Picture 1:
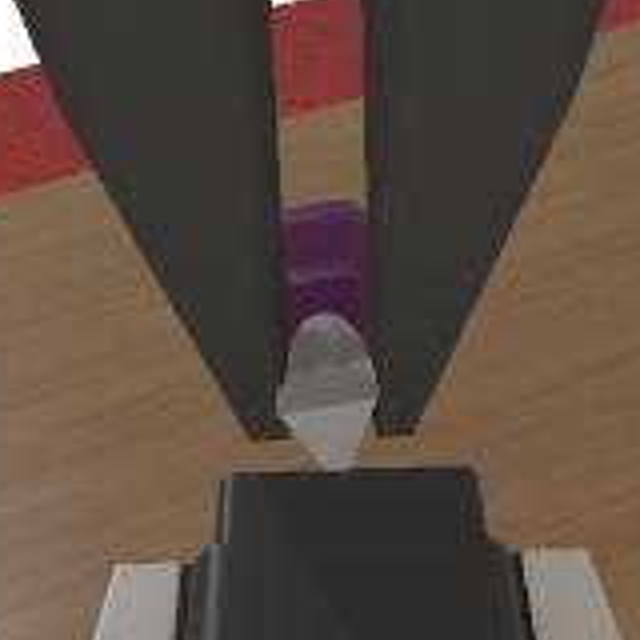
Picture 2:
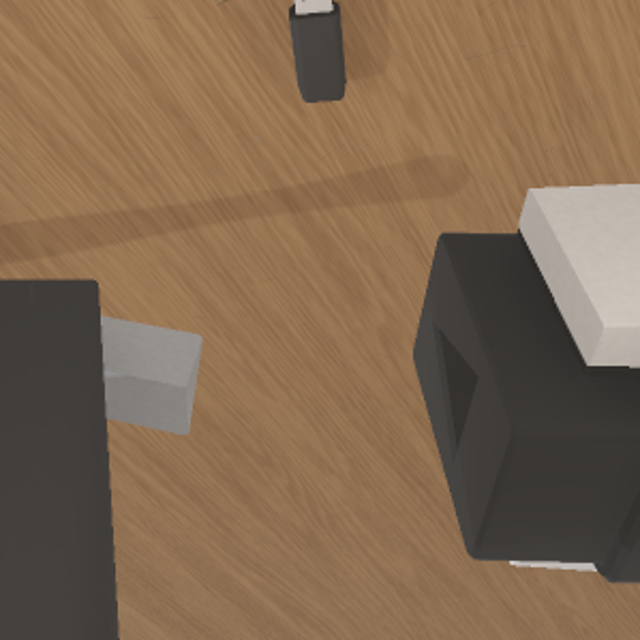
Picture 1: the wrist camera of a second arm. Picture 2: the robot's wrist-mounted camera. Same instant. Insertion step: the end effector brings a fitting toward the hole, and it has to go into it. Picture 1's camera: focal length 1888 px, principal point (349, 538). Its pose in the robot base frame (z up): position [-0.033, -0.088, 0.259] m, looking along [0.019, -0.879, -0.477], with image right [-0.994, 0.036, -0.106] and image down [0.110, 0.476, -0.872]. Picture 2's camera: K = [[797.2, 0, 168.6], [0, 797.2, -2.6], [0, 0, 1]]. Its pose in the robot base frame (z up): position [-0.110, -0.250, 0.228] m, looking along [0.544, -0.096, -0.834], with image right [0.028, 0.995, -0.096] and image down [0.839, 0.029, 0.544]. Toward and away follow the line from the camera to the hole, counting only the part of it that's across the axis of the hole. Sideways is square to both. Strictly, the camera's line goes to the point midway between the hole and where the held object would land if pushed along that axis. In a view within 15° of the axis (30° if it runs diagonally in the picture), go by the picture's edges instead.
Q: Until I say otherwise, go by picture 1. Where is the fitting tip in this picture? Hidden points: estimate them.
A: (332, 433)
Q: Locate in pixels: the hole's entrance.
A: (352, 586)
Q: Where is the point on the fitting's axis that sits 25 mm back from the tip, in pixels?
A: (329, 365)
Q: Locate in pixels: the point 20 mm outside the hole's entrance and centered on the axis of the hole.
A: (348, 467)
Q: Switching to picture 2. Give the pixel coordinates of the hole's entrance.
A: (453, 385)
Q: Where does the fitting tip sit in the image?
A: (192, 385)
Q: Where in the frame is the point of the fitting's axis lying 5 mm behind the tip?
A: (147, 376)
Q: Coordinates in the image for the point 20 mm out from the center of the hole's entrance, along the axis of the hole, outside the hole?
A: (261, 381)
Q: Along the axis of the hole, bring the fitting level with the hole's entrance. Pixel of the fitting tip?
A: (449, 391)
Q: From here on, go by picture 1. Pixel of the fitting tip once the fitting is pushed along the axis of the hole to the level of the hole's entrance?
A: (335, 590)
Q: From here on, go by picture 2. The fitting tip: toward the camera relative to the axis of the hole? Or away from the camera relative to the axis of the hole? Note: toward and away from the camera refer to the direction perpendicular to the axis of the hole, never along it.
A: Away
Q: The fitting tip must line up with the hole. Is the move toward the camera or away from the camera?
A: Toward
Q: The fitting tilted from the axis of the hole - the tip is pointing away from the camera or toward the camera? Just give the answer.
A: Toward
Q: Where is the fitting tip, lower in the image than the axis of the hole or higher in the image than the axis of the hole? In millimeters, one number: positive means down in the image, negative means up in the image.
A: 0.5
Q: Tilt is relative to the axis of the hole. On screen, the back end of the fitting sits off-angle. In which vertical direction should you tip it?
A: Down
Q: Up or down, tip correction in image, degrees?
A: Up 9°
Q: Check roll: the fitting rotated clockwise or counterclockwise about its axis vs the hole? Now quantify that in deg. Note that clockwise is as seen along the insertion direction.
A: Clockwise, 8 degrees
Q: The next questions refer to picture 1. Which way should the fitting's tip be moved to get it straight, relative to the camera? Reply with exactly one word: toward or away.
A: away
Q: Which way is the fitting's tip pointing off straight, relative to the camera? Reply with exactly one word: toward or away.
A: toward
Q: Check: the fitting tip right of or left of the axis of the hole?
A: Left
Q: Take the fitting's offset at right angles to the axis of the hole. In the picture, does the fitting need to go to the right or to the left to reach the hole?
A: It needs to go to the right.
